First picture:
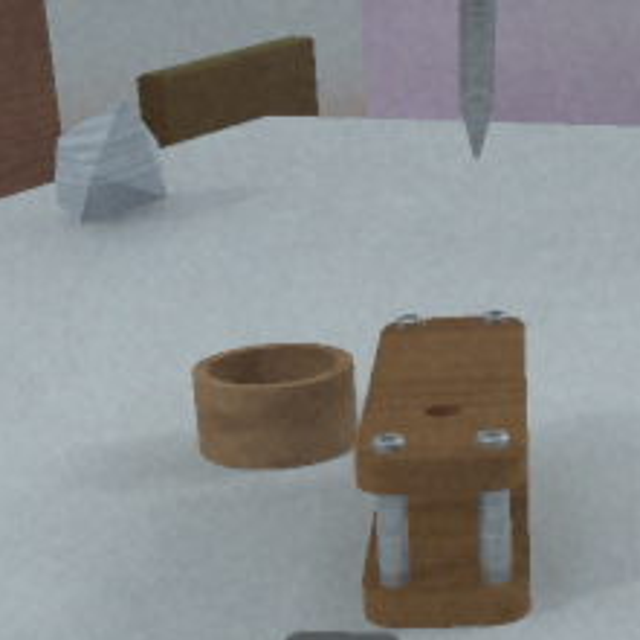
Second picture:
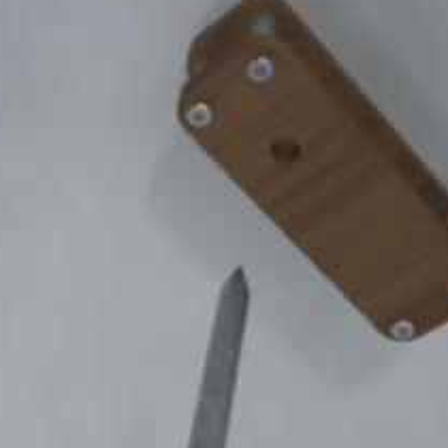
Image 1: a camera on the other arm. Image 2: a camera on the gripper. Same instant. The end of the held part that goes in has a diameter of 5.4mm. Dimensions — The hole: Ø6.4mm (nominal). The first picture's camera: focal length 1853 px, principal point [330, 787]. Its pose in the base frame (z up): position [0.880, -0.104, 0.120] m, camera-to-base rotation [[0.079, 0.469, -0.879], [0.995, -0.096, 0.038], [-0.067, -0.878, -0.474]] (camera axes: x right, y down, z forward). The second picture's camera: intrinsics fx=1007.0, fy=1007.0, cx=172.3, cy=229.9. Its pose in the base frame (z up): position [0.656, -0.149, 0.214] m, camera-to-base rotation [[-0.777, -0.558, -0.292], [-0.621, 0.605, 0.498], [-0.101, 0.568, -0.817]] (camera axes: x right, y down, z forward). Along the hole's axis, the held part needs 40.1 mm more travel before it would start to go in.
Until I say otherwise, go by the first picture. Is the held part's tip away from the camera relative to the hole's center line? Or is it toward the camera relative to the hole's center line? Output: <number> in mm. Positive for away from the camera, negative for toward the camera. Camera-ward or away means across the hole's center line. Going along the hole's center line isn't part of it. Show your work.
The first picture: tip at [476, 158], hole at [442, 411]
The second picture: tip at [239, 267], hole at [285, 150]
Let g be the gap along the axis, d the offset away from the first picture's camera, and s the offset to the right in the first picture
s ≈ 6.7 mm
In the first picture it looks 37.1 mm out along the axis: 0.96 g + 0.29 d = 37.1
In the second picture it looks -7.8 mm across the axis (right is positive): 0.66 d - 0.75 s = -7.8
Solving: g = 39.9 mm, d = -4.2 mm
=> -4.2
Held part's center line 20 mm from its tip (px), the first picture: [477, 17]
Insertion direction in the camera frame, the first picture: [0.07, 0.88, 0.47]
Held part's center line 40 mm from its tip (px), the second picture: [211, 424]
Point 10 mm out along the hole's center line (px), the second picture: [285, 175]
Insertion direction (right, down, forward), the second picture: [0.10, -0.57, 0.82]
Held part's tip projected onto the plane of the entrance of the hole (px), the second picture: [248, 154]
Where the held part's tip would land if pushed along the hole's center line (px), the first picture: [484, 416]
